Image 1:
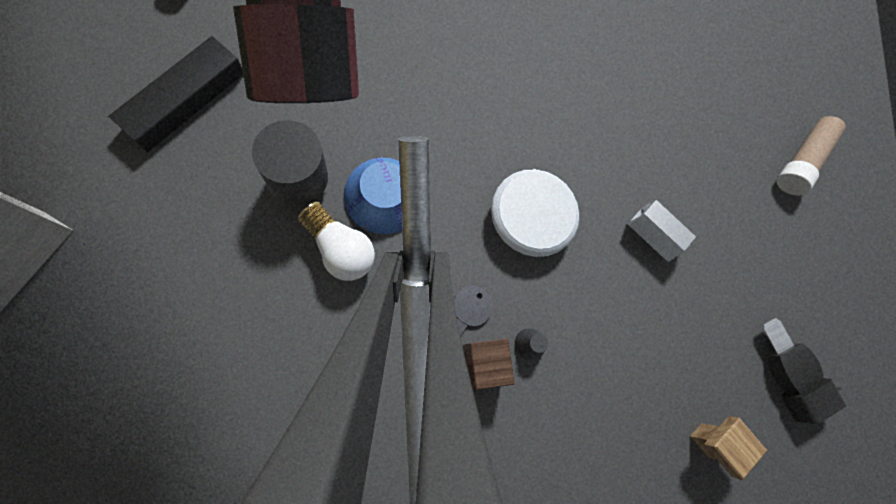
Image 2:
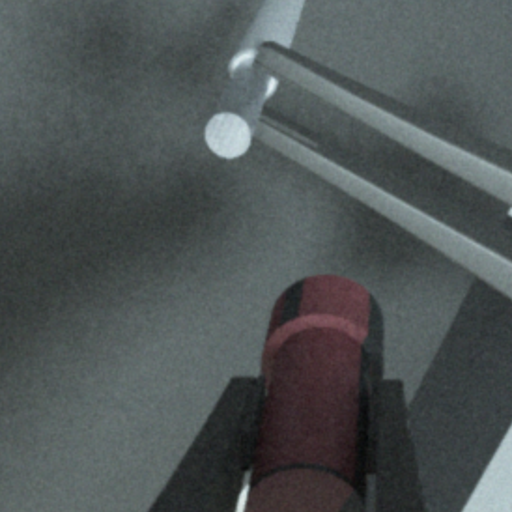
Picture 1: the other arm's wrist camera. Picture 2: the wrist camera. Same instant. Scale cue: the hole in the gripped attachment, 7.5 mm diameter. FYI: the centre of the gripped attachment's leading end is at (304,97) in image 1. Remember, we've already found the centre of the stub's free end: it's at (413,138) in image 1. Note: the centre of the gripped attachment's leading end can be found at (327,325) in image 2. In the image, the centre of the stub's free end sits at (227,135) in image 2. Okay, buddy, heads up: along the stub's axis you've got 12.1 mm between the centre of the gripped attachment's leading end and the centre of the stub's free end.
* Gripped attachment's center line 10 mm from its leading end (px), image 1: (297,30)
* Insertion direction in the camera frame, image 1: [0.00, 0.91, 0.41]
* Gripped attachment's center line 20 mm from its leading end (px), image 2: (319,395)
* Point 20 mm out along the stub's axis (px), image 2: (208,182)
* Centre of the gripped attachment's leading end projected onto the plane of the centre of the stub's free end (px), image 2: (330,289)
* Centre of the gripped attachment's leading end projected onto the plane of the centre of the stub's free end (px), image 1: (313,168)
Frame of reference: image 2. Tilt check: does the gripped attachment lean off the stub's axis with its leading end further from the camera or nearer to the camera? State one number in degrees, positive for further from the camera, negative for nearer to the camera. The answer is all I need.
1
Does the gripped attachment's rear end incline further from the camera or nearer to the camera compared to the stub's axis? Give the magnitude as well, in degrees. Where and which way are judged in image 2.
Nearer, 1°
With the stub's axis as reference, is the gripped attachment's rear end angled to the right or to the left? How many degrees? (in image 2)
Left, 1°
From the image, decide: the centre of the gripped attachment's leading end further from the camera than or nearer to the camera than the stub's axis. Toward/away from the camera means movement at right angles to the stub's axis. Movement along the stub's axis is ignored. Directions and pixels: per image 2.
Further
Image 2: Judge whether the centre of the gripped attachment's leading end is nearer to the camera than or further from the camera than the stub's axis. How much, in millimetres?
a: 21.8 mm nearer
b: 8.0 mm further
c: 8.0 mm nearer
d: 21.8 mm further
d
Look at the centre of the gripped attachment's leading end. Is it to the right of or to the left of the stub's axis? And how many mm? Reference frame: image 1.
Left, 19.9 mm
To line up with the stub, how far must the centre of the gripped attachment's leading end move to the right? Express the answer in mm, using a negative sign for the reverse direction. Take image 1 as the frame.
19.9
